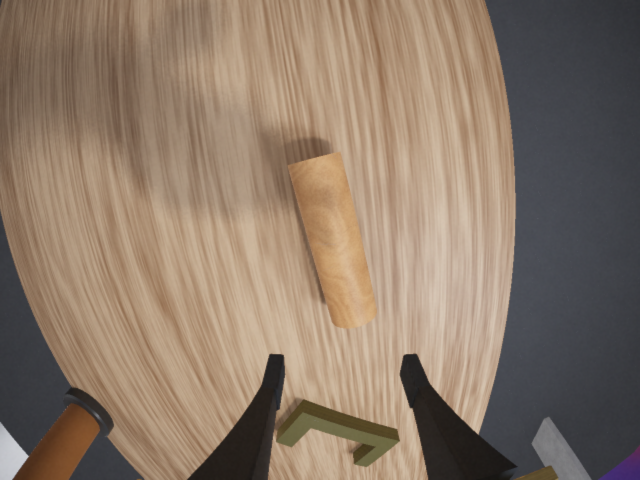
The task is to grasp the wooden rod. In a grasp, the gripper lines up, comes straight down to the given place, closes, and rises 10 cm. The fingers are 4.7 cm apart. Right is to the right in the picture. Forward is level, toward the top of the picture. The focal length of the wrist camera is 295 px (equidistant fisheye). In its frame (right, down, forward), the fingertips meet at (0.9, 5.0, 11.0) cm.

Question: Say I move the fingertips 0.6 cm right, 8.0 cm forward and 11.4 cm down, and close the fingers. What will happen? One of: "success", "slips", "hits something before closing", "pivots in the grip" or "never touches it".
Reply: hits something before closing

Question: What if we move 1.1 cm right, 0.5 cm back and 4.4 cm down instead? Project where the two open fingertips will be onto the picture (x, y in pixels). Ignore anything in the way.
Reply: (314, 320) and (400, 319)

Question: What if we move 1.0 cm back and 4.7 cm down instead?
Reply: (295, 323) and (380, 324)

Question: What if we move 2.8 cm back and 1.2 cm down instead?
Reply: (291, 390) and (387, 390)

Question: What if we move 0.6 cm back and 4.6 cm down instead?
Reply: (295, 318) and (380, 319)

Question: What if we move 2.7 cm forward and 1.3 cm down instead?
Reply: (284, 291) and (402, 292)

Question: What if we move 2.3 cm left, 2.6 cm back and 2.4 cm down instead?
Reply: (249, 370) and (339, 374)

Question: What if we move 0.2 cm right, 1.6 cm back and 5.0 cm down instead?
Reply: (299, 329) and (381, 330)
